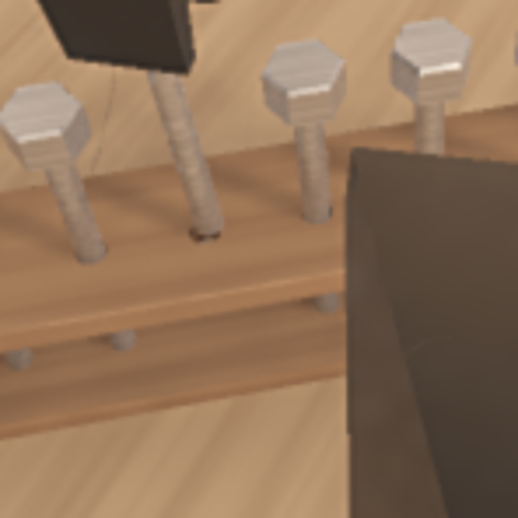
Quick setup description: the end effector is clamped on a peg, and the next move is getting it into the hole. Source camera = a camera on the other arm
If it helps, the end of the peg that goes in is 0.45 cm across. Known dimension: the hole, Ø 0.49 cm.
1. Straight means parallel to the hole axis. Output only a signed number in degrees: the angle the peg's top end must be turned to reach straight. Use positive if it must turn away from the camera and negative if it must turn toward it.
-4
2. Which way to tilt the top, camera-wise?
Toward the camera.
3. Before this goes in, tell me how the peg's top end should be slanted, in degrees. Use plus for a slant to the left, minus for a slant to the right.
-3°
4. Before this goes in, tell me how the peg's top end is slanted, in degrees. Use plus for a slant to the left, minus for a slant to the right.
+3°
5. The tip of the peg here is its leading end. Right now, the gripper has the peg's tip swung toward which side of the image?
Right
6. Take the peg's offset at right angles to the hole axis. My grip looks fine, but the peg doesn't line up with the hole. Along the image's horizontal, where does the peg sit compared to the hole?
To the right of it.
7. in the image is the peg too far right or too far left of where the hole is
too far right
